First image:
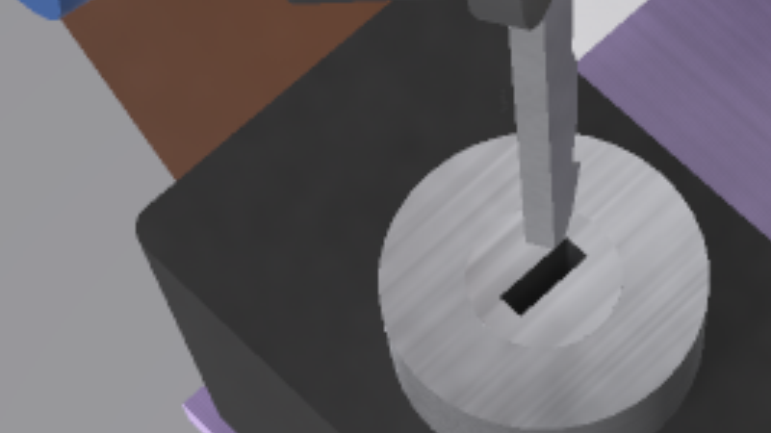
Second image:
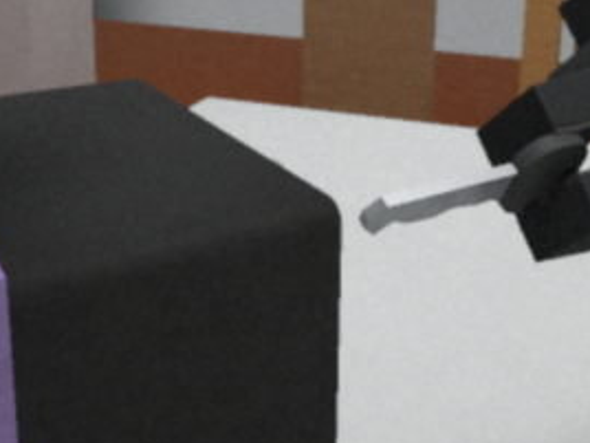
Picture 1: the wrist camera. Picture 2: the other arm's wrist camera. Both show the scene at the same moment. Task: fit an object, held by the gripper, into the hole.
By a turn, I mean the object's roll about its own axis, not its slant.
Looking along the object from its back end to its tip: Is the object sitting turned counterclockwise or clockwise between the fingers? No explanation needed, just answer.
Clockwise
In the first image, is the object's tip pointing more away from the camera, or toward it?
Away
